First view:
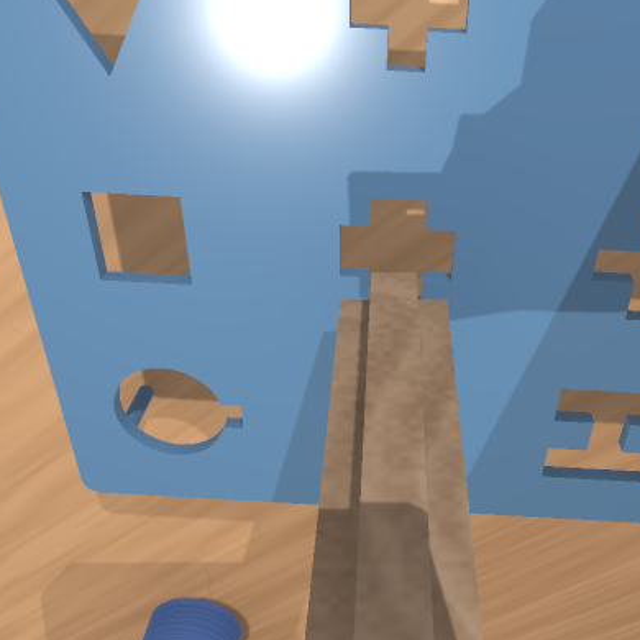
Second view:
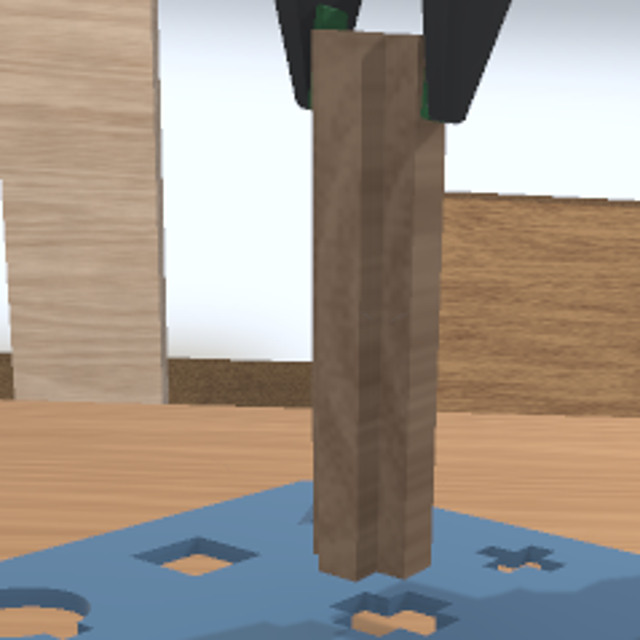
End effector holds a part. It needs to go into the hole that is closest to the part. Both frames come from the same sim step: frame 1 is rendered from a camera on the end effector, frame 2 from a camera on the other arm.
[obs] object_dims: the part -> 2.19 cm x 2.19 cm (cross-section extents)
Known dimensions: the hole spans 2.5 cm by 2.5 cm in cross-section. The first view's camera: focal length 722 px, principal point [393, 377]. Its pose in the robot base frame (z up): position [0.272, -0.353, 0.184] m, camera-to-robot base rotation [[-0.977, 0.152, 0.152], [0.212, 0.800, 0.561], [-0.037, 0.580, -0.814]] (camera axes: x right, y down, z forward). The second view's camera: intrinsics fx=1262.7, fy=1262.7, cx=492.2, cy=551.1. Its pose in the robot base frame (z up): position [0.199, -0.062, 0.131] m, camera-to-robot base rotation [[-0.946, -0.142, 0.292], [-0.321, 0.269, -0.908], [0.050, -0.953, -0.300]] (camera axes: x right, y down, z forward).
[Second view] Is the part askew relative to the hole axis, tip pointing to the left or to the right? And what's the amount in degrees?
0 deg
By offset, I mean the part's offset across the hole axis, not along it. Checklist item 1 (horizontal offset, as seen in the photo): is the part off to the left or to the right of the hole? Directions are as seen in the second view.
Left
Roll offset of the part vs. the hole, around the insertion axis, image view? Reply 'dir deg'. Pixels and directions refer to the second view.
ccw 2
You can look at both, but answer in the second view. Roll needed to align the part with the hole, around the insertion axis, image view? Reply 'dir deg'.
cw 2
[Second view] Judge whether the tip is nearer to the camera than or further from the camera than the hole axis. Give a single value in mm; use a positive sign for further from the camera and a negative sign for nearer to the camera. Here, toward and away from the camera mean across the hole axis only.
-6.5
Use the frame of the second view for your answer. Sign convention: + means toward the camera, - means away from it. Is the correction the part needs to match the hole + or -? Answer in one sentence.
The correction is -.
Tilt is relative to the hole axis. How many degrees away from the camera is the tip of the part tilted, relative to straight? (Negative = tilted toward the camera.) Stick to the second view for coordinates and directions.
4°
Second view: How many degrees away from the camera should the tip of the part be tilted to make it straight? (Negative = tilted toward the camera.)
-4°
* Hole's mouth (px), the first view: [396, 254]
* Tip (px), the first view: [393, 317]
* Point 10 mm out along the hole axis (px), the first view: [395, 275]
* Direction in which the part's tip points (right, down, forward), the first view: [0.00, -0.63, 0.78]
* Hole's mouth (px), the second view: [394, 612]
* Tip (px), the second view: [371, 559]
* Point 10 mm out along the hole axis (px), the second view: [395, 566]
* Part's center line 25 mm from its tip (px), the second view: [373, 436]
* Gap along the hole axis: 13.4 mm
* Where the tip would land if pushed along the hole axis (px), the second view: [370, 623]
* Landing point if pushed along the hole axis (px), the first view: [396, 287]
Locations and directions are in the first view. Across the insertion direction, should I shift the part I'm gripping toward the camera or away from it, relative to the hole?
I should shift it toward the camera.
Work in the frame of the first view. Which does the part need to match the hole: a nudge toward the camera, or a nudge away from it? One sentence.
It needs a nudge toward the camera.
